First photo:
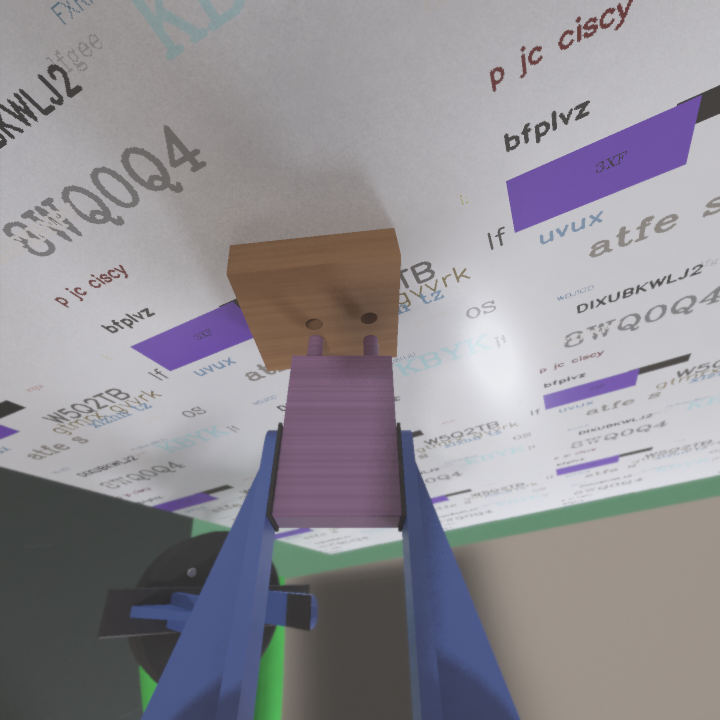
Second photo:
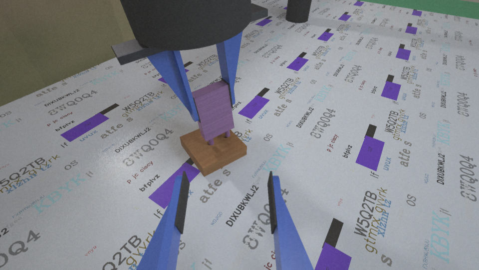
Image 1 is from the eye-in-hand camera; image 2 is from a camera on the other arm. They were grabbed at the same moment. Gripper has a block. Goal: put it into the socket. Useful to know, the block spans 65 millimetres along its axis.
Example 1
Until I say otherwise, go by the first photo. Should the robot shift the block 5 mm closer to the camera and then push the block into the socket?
No. Swing the block's back end 6 deg right and 3 deg farther from the camera, pivoting on its tip. Twist it 3 deg counterclockwise, as seen from its back end. Then make that move, and push it straight in.
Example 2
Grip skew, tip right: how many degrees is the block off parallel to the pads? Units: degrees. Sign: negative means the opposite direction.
0
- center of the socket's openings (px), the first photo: (341, 321)
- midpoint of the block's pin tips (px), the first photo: (343, 338)
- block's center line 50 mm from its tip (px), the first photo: (339, 469)
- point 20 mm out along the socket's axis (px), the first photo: (346, 366)
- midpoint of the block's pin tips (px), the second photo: (219, 139)
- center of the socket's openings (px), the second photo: (217, 139)
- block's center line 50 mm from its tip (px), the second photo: (211, 102)
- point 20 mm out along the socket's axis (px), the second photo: (216, 125)
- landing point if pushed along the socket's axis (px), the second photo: (220, 142)
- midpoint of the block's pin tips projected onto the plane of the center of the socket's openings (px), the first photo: (342, 330)
